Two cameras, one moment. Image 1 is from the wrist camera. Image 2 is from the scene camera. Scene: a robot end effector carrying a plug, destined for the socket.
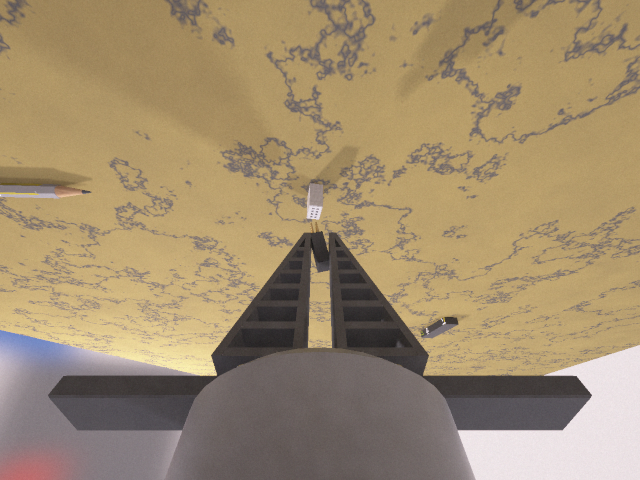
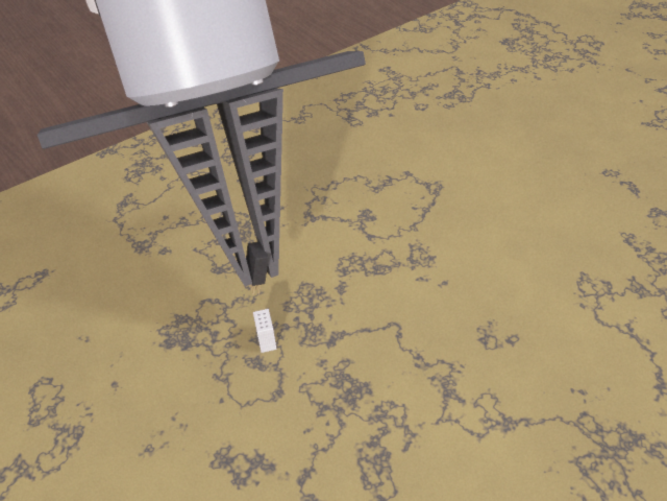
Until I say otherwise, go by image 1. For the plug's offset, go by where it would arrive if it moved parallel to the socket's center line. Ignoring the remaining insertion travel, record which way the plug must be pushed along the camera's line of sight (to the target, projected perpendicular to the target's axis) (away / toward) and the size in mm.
Away, 8 mm
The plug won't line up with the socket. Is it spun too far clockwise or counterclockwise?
It's spun 10° too far counterclockwise.
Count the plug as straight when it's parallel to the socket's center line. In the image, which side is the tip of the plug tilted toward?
Left
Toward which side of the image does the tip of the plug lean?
Left
